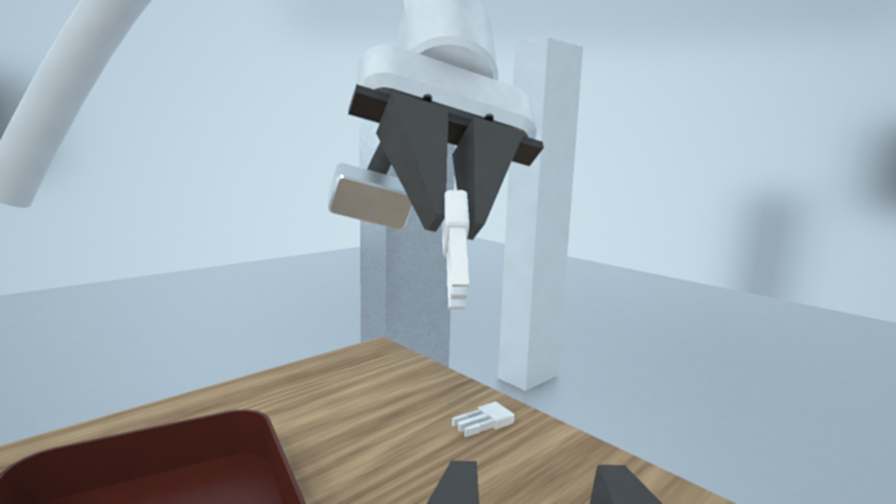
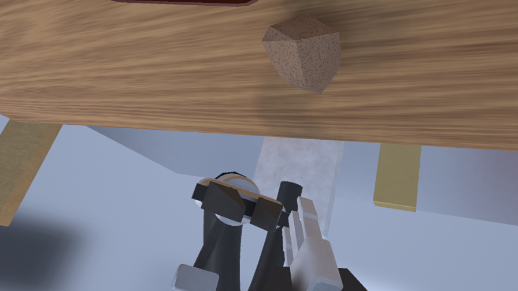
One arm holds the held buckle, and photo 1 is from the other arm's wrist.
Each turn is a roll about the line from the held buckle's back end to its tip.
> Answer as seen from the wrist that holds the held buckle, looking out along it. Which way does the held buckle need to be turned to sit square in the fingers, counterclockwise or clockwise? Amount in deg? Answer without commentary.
19° counterclockwise

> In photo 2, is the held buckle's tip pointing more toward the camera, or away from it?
Away
